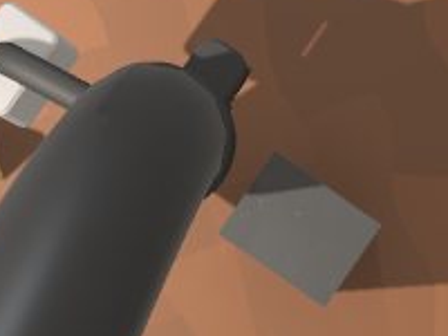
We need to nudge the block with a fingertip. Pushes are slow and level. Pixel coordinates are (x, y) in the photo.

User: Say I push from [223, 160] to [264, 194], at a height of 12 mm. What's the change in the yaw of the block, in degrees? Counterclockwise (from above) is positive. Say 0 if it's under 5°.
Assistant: 0
